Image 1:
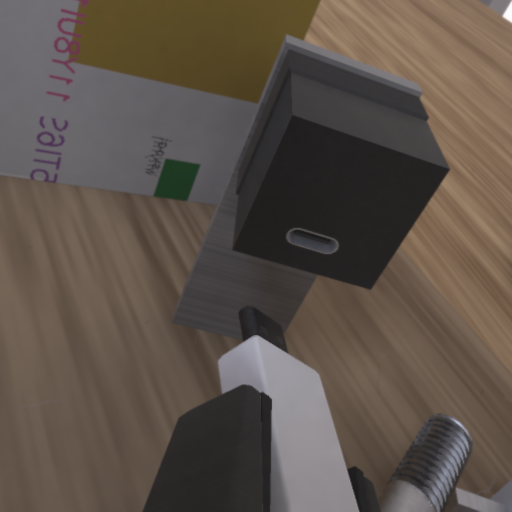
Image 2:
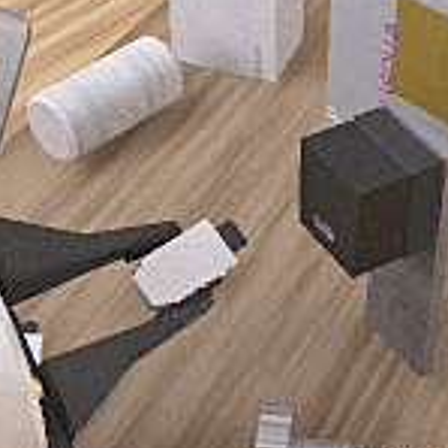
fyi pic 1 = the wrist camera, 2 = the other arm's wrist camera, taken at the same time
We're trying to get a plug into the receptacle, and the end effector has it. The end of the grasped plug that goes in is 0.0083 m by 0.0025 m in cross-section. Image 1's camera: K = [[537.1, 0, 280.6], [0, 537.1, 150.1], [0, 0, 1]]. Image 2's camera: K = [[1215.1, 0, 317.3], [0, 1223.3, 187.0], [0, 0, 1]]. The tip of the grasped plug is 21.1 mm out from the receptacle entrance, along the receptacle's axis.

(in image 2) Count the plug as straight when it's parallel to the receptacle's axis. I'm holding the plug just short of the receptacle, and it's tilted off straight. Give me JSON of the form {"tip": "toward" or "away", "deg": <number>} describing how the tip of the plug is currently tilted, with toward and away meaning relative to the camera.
{"tip": "away", "deg": 9}
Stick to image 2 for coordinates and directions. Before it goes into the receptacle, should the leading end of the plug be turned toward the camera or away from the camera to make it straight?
toward
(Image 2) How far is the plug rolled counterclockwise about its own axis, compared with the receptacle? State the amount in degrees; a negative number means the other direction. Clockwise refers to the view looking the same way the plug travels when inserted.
-32
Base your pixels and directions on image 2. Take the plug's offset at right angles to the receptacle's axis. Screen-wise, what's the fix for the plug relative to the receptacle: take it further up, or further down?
Take it further down on the screen.
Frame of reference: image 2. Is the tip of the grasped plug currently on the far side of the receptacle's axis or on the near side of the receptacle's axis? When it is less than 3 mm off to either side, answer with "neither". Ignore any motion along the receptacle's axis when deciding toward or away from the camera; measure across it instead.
far side
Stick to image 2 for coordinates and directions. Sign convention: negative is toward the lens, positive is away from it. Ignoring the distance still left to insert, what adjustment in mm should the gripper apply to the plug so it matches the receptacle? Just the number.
-5.8
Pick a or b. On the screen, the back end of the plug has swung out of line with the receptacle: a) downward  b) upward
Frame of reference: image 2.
a
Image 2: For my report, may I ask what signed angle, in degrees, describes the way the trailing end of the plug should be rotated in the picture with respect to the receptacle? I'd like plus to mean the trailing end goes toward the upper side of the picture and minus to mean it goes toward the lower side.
+10°
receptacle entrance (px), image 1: (312, 241)
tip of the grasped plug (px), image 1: (260, 319)
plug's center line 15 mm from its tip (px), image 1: (283, 427)
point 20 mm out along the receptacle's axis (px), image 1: (319, 333)
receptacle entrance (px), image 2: (323, 227)
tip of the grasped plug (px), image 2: (238, 231)
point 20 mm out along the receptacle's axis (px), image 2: (259, 253)
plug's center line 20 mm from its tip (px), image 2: (181, 267)
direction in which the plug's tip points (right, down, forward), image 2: [0.69, -0.45, 0.56]
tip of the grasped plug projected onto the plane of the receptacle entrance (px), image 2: (305, 205)
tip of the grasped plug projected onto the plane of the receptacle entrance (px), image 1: (264, 222)
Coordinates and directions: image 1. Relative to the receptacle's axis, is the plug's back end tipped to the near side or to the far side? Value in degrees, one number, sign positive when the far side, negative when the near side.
5
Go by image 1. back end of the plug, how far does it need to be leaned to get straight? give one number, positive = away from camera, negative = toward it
-5°
